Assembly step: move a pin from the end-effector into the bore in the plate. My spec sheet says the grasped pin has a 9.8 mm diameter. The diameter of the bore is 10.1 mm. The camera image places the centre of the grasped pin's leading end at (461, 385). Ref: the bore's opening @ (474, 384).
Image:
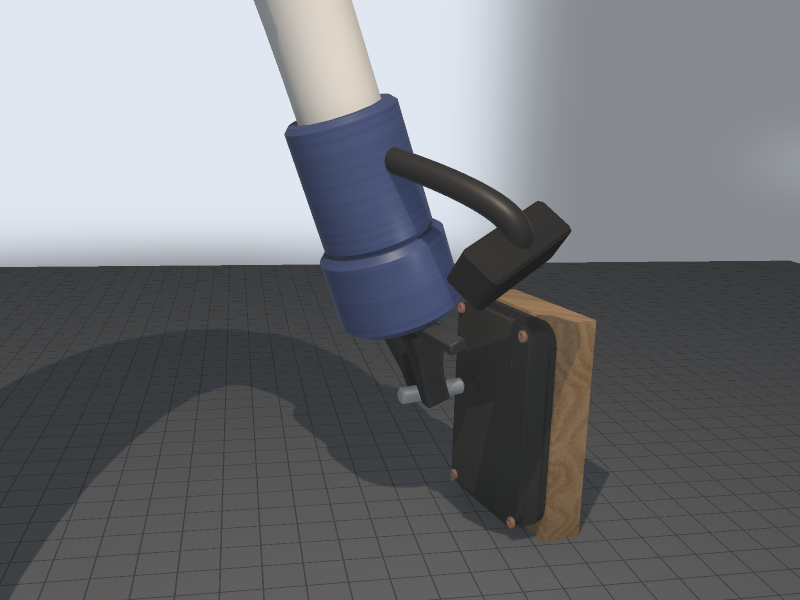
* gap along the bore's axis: 8 mm
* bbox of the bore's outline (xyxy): [470, 376, 478, 393]
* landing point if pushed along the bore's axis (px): (473, 383)
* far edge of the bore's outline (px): (470, 385)

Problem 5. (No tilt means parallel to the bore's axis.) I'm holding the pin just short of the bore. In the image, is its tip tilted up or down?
Up

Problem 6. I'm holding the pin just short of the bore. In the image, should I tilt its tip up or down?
Down
